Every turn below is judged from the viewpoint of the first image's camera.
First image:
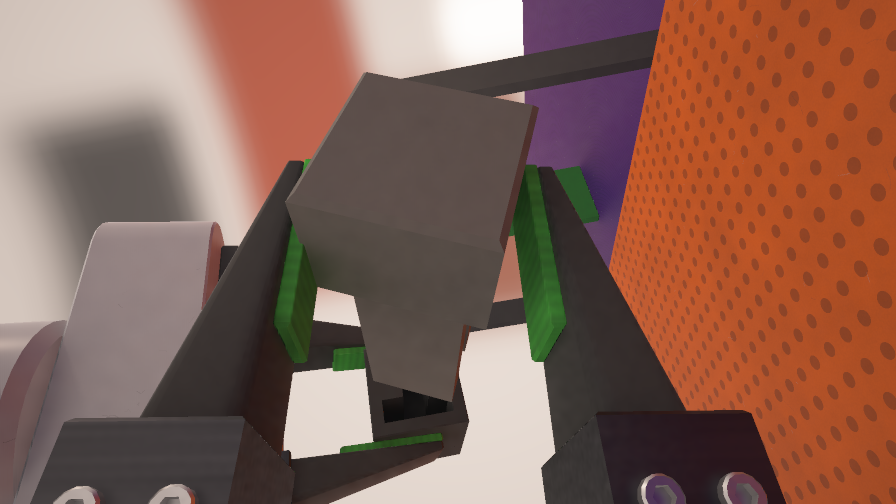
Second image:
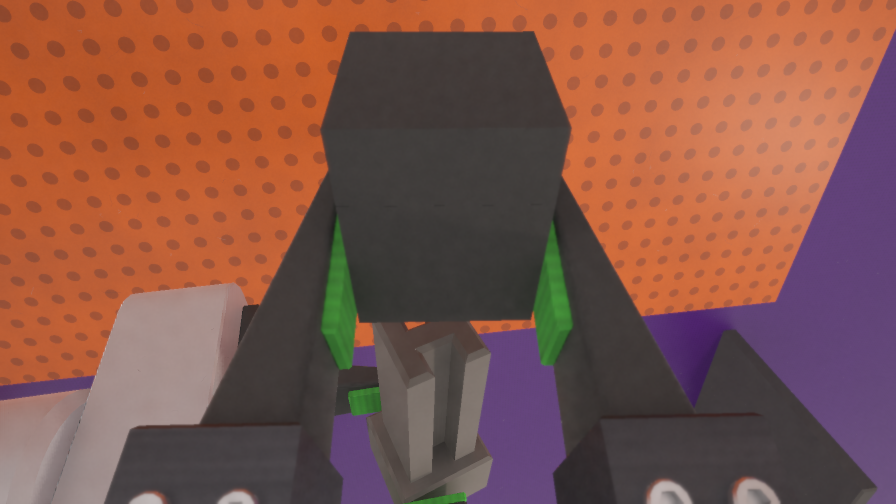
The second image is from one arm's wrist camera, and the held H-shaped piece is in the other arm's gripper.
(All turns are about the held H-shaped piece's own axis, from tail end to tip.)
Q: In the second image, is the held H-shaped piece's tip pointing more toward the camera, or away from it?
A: Toward
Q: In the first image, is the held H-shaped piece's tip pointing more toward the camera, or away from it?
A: Away
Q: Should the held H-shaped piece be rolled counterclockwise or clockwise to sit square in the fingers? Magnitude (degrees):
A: Counterclockwise, 16°
